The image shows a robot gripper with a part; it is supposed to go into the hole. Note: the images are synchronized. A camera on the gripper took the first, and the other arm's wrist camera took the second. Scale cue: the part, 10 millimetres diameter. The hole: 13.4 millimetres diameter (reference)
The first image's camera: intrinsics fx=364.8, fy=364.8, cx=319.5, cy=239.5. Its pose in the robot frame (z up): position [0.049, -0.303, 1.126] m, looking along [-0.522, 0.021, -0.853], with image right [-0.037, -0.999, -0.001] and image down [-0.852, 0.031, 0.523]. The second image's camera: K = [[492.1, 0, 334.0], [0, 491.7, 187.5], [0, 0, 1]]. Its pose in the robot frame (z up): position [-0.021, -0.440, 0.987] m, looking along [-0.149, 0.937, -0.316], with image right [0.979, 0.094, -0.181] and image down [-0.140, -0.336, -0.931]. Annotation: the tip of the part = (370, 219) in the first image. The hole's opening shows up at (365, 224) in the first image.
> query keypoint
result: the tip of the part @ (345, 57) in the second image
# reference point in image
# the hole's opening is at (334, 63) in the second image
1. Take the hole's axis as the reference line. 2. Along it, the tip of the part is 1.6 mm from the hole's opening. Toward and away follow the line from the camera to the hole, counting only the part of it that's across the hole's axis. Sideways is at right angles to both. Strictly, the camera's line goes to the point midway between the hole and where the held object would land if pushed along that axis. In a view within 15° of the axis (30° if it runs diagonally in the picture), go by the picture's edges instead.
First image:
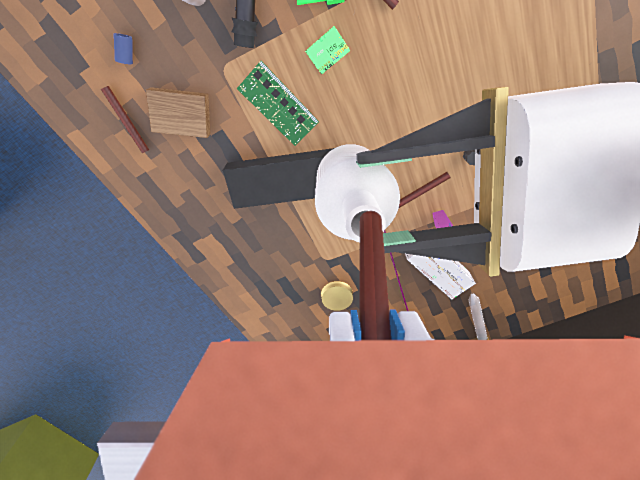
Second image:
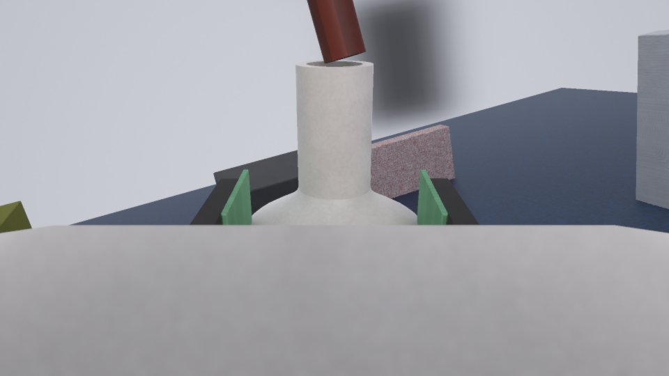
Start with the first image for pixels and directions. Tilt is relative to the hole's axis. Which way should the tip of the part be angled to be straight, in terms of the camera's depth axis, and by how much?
Away from the camera, 14°
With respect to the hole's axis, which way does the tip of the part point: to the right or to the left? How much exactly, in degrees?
10 deg right
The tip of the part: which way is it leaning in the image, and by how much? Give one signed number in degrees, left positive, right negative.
-10°
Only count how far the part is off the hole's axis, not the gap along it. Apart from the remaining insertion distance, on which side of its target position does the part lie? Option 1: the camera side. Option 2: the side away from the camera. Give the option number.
1
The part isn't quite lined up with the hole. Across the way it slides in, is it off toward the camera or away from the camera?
toward
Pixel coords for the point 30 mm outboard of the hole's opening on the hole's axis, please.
(373, 249)
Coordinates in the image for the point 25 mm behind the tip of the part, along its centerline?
(372, 254)
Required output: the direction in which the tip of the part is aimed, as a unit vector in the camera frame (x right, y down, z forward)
[0.09, -0.61, 0.79]
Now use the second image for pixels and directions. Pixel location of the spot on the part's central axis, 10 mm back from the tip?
(333, 13)
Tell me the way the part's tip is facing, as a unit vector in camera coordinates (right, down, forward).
[0.27, 0.94, 0.21]
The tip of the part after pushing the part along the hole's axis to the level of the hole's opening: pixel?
(345, 64)
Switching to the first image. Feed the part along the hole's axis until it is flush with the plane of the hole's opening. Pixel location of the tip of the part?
(370, 218)
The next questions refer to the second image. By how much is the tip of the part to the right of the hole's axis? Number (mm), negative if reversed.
3
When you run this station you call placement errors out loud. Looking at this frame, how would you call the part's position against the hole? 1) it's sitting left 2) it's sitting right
2
